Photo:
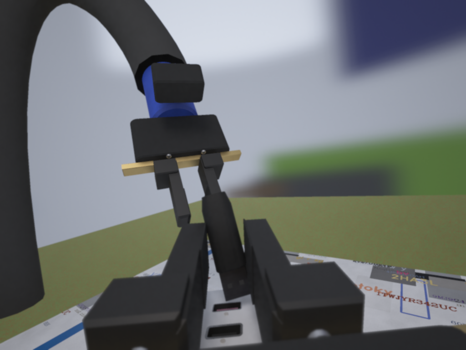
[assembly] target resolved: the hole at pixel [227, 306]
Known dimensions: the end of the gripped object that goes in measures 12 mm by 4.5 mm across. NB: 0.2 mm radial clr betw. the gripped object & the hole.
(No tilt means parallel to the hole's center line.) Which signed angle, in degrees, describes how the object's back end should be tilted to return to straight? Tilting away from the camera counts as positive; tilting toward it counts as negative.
-13.2°
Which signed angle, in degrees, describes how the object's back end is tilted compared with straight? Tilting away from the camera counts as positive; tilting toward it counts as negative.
+13.2°
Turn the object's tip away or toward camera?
away
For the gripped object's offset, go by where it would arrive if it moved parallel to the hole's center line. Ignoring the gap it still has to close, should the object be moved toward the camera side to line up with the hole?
No
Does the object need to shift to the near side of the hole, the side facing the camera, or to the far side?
far
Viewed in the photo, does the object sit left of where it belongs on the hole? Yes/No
No
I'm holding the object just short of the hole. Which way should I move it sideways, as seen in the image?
Left.
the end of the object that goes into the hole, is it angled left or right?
right
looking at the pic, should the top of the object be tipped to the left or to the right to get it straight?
right
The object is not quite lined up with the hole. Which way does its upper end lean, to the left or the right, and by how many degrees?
To the left, 6.7°
